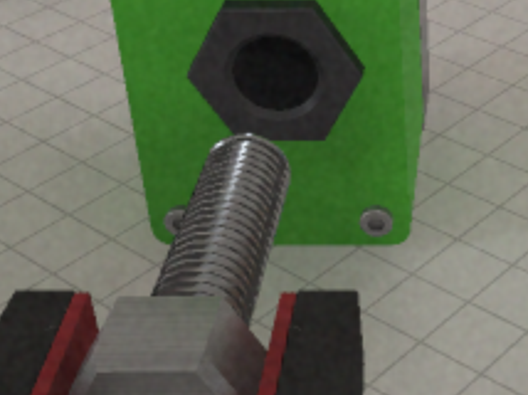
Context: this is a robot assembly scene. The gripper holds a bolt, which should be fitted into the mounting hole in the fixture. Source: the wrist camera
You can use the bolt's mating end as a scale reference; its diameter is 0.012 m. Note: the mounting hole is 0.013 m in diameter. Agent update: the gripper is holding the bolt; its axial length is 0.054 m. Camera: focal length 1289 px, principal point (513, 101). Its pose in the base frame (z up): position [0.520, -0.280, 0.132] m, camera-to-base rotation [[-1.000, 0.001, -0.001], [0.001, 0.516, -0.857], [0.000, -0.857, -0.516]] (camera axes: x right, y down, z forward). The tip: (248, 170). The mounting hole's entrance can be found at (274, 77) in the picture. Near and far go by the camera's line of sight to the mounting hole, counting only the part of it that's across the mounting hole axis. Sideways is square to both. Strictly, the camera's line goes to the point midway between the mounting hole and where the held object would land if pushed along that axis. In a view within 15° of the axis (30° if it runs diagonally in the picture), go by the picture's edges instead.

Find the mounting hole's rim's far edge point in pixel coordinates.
(263, 112)

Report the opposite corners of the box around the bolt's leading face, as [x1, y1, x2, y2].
[206, 133, 290, 205]

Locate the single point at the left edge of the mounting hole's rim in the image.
(232, 65)

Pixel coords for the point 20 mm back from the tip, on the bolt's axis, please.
(220, 250)

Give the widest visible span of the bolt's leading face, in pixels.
85

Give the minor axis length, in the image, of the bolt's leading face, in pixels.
72

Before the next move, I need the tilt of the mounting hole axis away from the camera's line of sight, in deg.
32

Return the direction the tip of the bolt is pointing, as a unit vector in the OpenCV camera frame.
[-0.01, -0.45, 0.89]

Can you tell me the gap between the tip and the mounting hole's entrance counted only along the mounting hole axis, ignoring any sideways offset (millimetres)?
23.0

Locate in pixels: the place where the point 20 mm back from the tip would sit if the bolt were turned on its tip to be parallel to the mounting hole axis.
(220, 261)

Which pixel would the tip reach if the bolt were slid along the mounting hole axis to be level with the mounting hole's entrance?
(275, 85)

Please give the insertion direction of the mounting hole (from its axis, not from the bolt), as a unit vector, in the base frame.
[0.00, -1.00, 0.00]

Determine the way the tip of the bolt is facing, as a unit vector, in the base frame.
[0.01, -1.00, -0.08]

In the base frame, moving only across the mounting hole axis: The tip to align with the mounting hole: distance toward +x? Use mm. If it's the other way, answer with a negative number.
0.0

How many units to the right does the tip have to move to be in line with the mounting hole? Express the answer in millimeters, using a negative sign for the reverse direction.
-0.5

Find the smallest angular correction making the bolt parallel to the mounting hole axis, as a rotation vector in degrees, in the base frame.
[-5, 0, -1]

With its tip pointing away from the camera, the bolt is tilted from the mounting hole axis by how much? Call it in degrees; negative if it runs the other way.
+4

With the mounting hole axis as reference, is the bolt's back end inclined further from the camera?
No
